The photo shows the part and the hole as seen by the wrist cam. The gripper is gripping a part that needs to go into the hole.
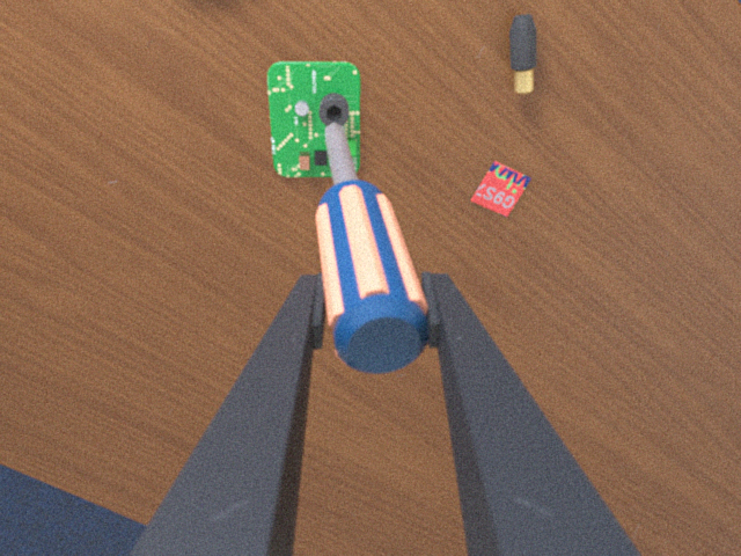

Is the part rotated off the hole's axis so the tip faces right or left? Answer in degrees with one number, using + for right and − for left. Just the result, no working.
-5

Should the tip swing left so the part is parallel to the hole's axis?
No

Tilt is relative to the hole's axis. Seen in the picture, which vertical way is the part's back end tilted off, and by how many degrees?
Down, 3°

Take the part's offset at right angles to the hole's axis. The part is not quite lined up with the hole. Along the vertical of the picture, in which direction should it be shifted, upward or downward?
Downward

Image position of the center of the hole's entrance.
[334, 113]

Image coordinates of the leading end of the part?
[334, 131]

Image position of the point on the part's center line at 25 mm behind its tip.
[339, 153]

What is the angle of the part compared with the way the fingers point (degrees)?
8

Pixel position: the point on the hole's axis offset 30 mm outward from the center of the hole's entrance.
[333, 130]

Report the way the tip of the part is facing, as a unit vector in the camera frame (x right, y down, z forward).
[-0.13, -0.55, 0.82]

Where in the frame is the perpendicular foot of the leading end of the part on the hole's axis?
[332, 155]

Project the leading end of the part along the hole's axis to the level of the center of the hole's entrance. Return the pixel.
[335, 93]
